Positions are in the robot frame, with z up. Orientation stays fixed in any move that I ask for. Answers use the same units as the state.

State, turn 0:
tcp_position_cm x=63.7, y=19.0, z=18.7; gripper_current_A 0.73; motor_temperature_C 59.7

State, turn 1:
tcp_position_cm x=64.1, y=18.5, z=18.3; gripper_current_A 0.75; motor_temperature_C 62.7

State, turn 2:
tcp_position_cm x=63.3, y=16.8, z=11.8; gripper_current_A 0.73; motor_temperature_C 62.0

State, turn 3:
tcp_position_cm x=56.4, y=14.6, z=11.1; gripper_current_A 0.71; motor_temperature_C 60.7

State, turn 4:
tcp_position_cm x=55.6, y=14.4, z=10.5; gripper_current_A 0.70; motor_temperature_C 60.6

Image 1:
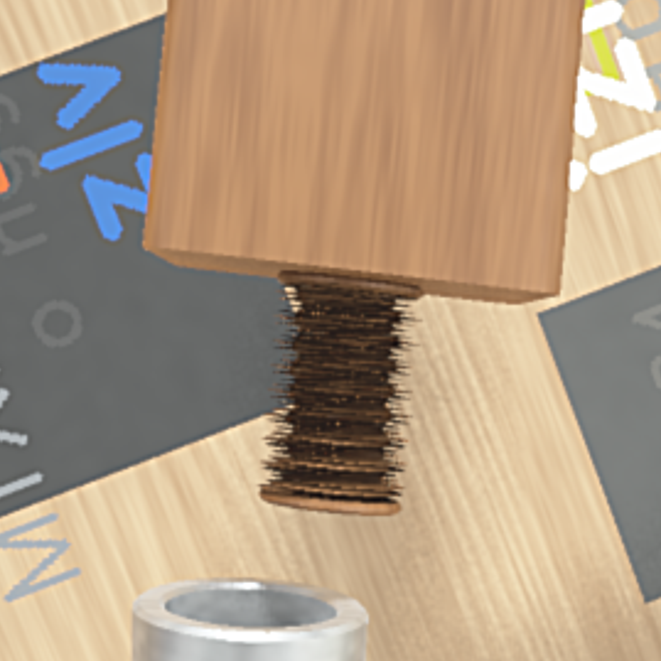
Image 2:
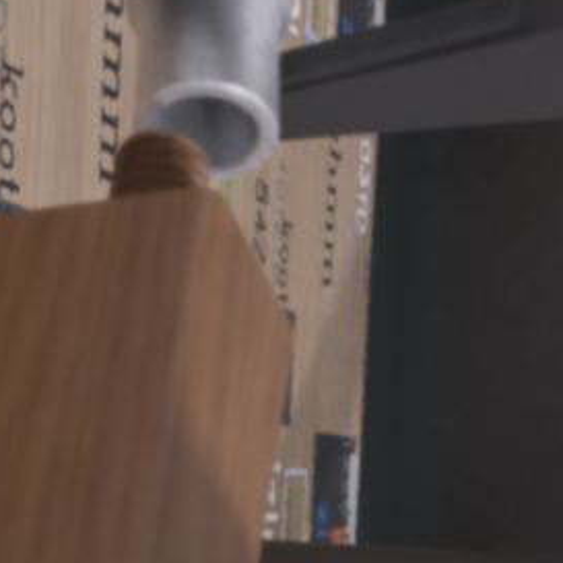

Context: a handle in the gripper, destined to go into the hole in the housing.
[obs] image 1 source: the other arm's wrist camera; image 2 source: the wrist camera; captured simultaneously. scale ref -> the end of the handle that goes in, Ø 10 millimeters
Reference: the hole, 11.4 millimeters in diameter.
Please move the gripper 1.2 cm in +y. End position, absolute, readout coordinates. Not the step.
x=55.6, y=15.6, z=10.5
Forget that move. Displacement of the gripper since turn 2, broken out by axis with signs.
x=-7.7, y=-2.4, z=-1.3
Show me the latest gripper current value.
0.70 A
